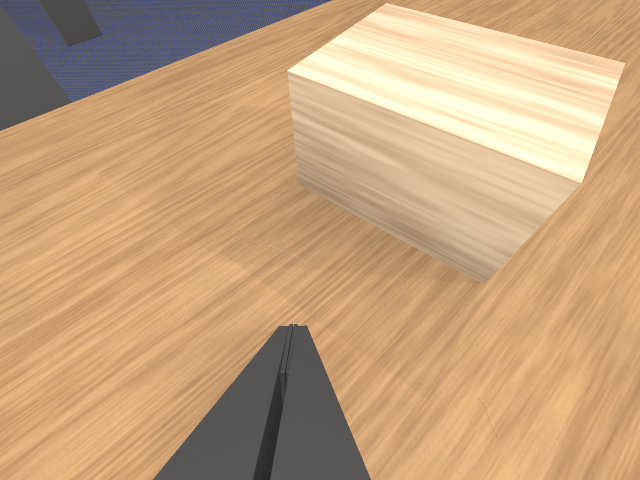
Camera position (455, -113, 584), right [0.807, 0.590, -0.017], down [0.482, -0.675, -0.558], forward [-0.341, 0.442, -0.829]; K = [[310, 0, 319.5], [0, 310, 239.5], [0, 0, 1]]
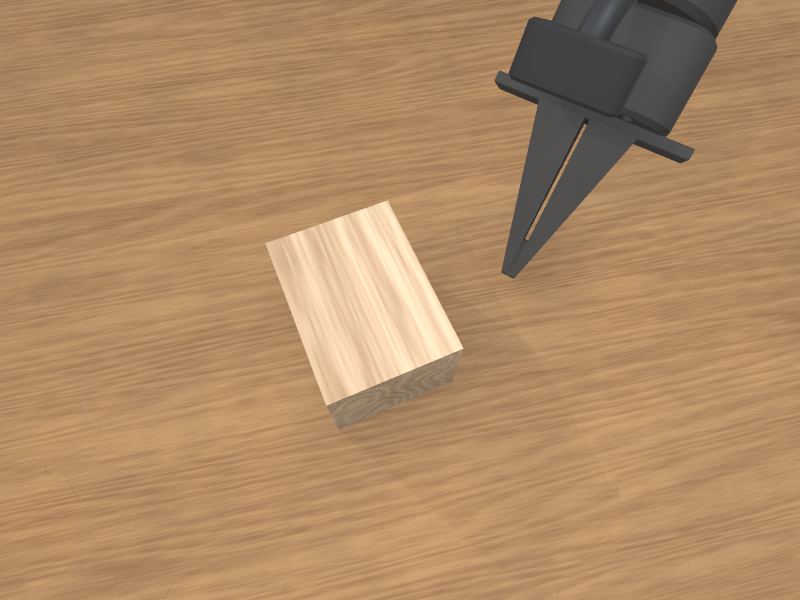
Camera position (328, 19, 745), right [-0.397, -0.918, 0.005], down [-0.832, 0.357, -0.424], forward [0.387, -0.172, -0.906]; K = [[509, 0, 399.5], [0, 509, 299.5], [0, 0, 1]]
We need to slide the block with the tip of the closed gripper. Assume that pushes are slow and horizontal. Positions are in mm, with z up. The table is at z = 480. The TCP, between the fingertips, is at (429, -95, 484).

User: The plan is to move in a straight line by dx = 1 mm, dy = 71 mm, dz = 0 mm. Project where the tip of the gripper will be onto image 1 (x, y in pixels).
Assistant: (401, 201)

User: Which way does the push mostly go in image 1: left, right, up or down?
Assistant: up

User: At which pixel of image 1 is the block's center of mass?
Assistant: (432, 135)

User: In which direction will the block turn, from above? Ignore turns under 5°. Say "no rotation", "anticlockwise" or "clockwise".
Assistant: no rotation
